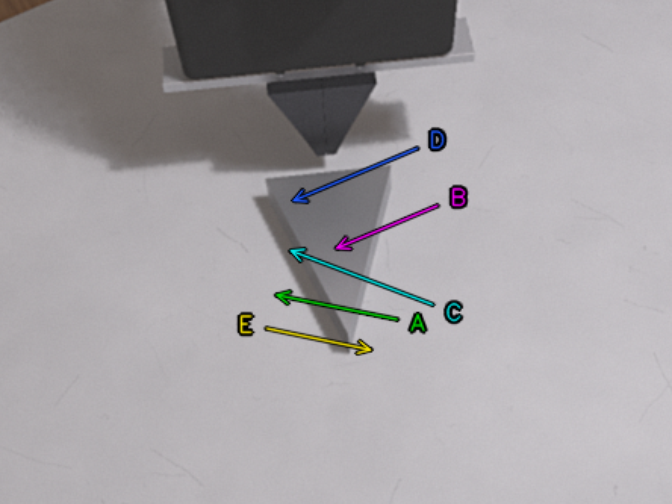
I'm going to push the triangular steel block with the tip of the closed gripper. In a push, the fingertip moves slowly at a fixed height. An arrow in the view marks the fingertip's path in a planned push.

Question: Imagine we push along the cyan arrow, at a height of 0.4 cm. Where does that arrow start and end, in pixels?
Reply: From (433, 304) to (291, 250)

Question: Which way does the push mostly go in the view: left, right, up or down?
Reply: left

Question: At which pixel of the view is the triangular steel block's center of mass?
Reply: (335, 233)

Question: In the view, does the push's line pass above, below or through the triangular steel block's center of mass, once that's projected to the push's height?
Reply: Below it

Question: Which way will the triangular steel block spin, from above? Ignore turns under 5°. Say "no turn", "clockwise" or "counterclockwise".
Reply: clockwise
